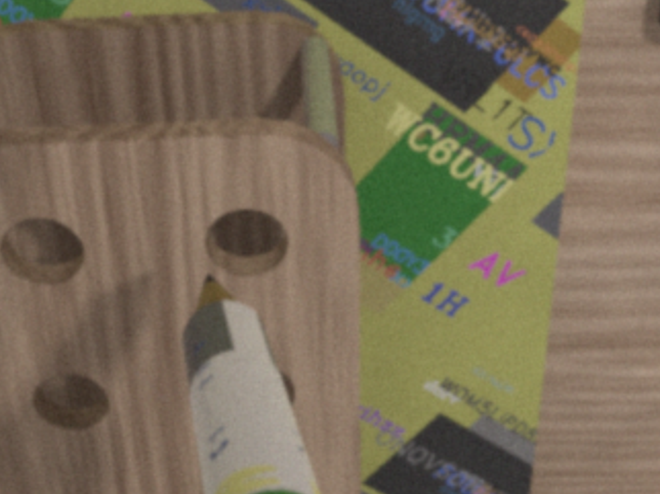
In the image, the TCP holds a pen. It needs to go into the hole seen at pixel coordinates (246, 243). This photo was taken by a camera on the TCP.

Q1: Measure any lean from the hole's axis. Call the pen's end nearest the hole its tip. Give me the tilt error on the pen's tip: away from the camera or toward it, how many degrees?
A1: Away from the camera, 19°
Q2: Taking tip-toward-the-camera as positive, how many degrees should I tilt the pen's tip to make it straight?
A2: 19 degrees
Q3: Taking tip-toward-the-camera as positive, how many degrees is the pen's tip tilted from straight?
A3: -19 degrees
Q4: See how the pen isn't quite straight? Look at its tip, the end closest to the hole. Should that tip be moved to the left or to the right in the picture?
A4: Right
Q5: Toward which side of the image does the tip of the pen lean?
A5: Left
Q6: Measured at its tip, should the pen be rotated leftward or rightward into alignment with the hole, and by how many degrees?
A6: Rightward, 6°
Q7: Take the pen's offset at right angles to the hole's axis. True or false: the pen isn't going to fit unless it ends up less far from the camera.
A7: False
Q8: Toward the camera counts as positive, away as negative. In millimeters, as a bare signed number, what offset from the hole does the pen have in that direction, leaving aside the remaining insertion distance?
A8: 15.1
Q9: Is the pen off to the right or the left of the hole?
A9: It's off to the left.
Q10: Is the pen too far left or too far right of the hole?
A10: left
